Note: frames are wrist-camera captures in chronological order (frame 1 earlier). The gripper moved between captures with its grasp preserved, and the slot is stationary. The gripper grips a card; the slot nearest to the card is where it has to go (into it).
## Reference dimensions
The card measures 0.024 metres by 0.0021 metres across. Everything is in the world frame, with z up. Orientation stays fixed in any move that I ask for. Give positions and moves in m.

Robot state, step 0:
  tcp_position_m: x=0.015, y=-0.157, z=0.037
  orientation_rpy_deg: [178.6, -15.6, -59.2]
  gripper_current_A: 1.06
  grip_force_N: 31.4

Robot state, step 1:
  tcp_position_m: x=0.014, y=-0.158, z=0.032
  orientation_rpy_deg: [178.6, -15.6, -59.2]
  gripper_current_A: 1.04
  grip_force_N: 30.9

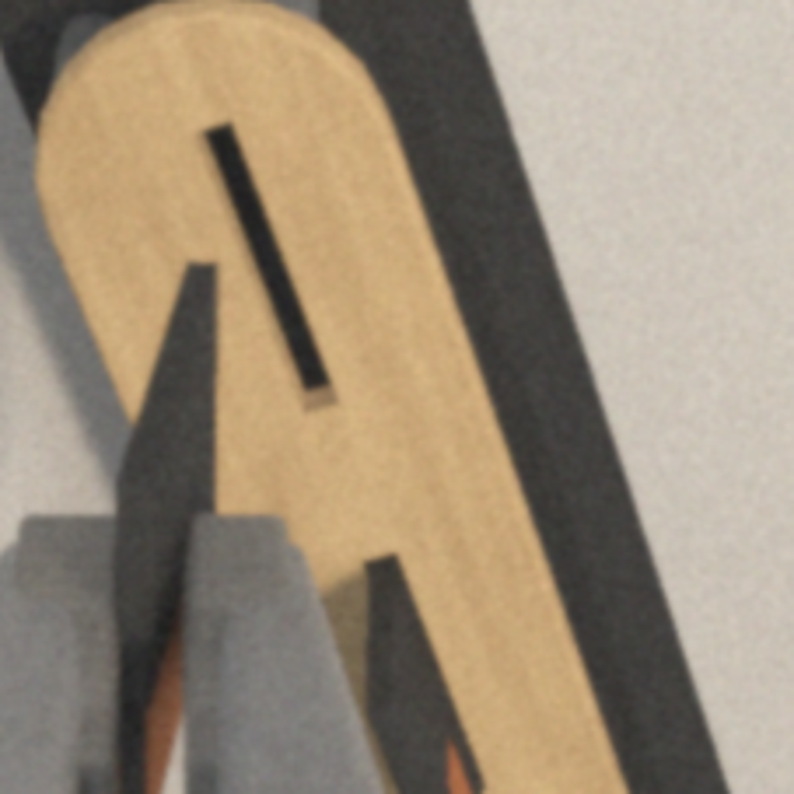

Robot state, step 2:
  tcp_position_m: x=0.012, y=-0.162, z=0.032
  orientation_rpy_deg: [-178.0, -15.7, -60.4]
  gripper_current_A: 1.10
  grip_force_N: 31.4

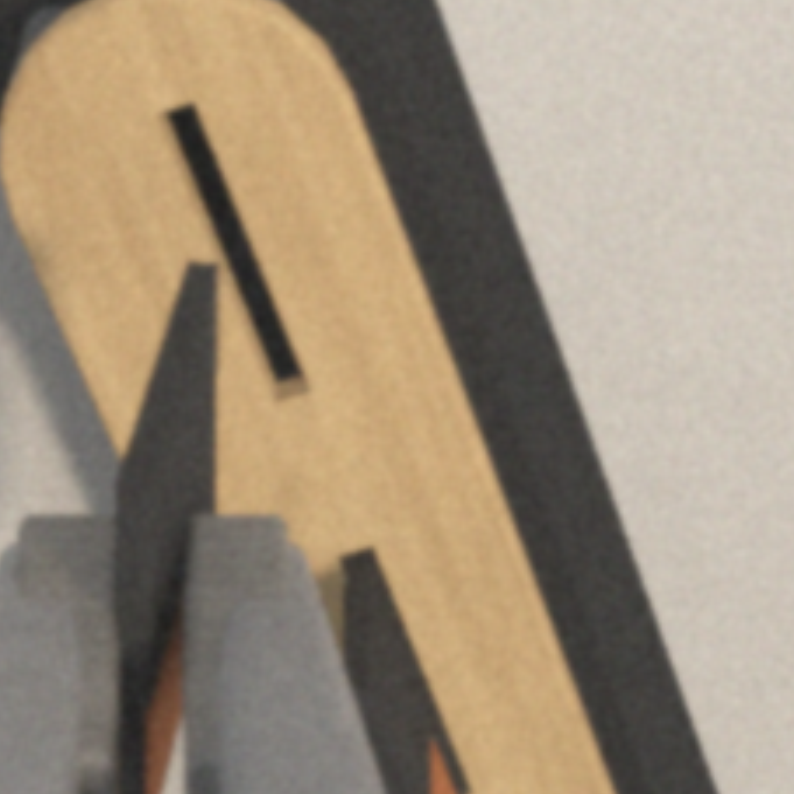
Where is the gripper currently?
x=0.012, y=-0.162, z=0.032
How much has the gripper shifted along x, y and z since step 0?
x=-0.003, y=-0.005, z=-0.005
